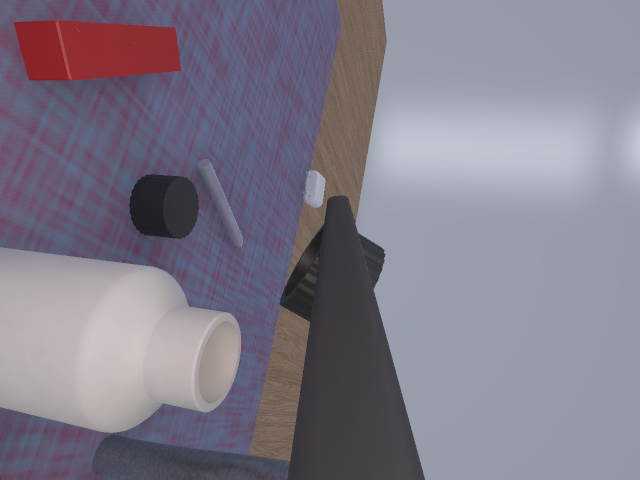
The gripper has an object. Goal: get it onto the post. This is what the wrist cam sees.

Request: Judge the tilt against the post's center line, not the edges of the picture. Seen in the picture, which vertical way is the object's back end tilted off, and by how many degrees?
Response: Down, 21°
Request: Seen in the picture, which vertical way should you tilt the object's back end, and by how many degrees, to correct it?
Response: Up, 21°
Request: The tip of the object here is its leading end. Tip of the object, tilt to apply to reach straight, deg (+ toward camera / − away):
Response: -28°
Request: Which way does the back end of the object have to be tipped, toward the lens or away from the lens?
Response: Toward the lens
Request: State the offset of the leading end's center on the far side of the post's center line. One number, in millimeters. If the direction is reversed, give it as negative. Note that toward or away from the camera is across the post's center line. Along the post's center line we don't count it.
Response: 25
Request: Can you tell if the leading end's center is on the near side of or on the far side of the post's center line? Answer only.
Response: Far side
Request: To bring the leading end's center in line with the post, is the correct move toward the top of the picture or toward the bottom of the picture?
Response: Down
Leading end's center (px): [305, 260]
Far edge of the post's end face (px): [239, 358]
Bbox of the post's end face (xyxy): [194, 314, 241, 410]
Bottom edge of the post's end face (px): [211, 409]
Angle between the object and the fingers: 77°
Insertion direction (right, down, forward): [-0.96, -0.10, 0.26]
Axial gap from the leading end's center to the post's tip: 10 mm
